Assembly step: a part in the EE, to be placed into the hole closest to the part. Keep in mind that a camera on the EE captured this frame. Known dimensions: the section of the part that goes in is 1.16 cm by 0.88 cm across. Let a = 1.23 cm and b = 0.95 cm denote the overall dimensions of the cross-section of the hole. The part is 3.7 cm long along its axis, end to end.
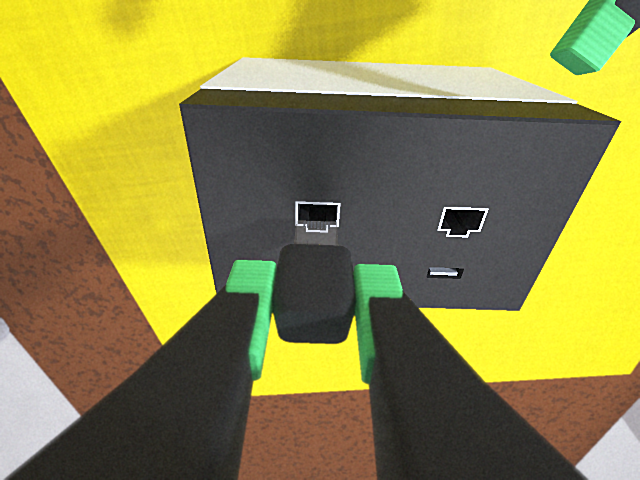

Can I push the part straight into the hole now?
Yes. It's lined up and straight, so push it straight in.
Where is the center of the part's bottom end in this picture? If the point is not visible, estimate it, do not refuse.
[316, 230]
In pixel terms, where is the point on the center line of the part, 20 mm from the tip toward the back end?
[314, 275]
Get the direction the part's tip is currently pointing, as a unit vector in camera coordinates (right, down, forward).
[0.01, -0.57, 0.82]
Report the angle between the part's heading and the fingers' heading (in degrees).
1
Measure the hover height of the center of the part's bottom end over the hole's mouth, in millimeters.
8.6
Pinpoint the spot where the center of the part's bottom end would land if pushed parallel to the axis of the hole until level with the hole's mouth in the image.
[317, 215]
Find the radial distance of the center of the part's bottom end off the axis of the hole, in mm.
0.3
